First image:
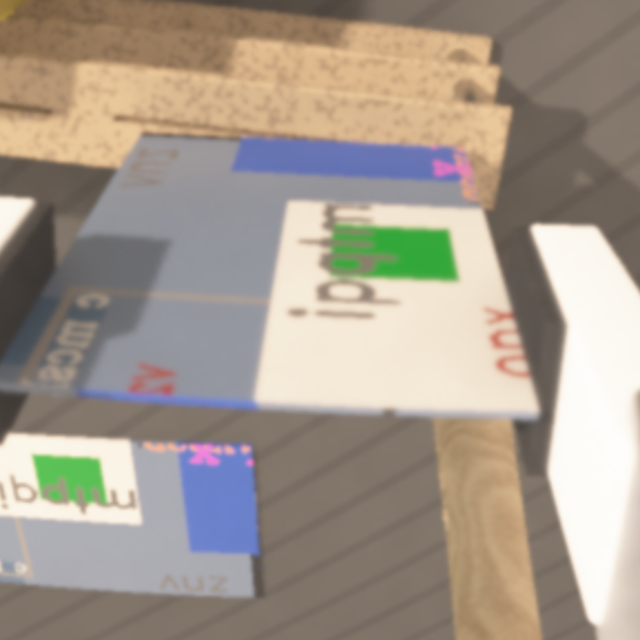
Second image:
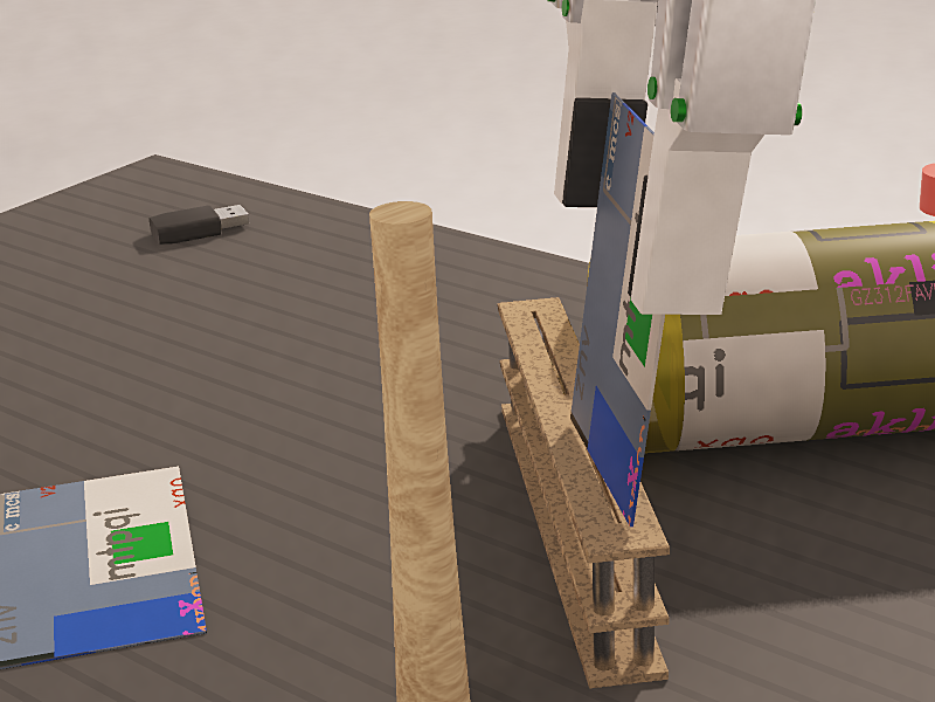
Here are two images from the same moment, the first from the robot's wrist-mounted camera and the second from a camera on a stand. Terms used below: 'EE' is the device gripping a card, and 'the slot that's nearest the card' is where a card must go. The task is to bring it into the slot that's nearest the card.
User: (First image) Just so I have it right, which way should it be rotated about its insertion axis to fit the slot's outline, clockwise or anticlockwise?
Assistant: Clockwise
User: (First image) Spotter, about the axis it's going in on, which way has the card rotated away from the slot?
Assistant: Counterclockwise
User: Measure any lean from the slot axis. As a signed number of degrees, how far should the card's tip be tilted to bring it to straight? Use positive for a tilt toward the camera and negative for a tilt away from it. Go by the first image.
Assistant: +8°
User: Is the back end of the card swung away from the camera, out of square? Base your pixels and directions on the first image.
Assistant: No
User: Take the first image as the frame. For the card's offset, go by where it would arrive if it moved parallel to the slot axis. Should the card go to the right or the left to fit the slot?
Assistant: It should go to the left.
